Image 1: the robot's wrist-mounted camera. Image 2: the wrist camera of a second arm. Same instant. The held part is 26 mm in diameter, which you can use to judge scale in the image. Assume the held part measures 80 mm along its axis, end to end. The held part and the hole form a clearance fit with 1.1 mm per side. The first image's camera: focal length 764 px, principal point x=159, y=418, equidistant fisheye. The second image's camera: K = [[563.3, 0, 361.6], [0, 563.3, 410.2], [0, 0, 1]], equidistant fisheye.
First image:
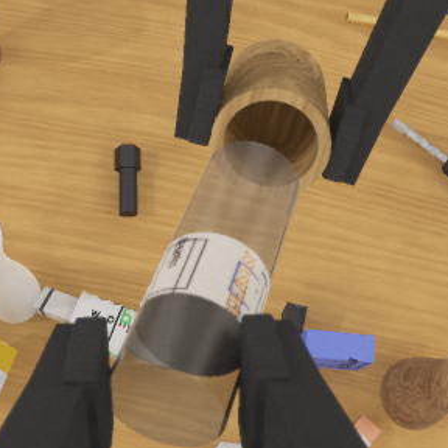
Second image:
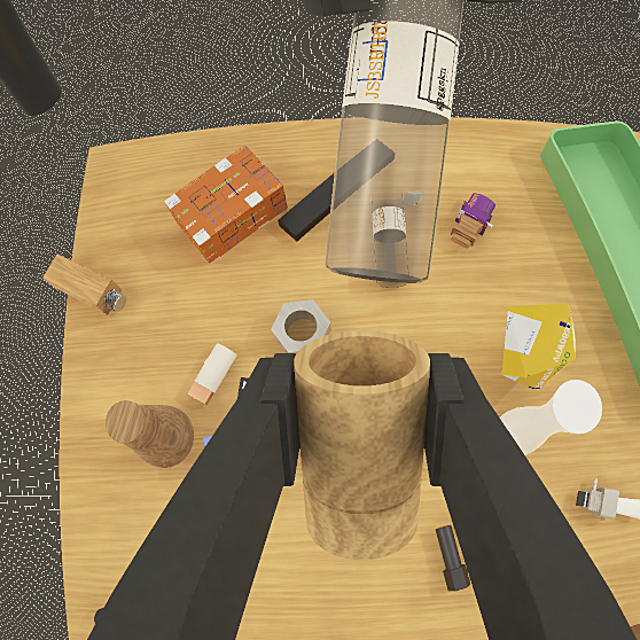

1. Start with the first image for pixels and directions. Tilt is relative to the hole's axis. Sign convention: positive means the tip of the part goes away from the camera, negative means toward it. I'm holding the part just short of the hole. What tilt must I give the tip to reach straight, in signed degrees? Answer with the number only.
11

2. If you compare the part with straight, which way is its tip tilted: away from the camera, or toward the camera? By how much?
Toward the camera, 11 degrees

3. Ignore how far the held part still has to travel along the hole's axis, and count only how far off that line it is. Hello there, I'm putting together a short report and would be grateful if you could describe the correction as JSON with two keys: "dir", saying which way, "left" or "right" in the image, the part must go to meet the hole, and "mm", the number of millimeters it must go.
{"dir": "right", "mm": 3.9}

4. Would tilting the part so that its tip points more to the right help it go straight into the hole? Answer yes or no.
no

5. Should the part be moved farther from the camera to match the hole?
No
